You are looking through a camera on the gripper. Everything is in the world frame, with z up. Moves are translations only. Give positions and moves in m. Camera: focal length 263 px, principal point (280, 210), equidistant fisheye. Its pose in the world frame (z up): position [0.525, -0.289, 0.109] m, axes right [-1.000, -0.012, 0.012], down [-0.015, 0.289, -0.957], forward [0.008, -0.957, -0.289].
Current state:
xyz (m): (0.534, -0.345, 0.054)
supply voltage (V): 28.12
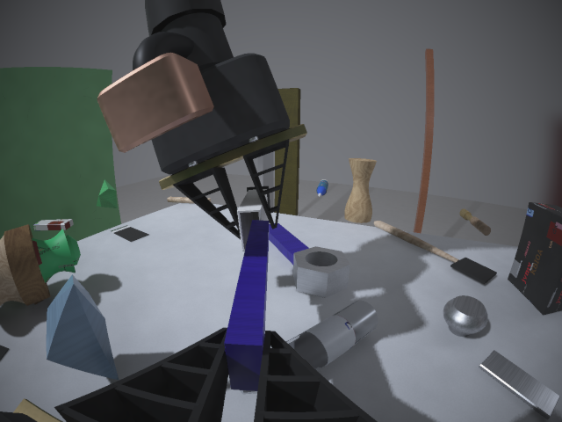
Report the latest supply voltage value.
28.12 V
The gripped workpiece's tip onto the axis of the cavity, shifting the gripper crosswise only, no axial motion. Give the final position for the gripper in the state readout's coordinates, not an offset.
(0.539, -0.345, 0.058)
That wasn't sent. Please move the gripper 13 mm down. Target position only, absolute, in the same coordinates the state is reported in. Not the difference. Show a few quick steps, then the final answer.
Now at (0.534, -0.345, 0.054)
Move by (0.000, 0.000, -0.013)
x: 0.534 + 0.000 = 0.534
y: -0.345 + 0.000 = -0.345
z: 0.054 - 0.013 = 0.041
So: (0.534, -0.345, 0.041)
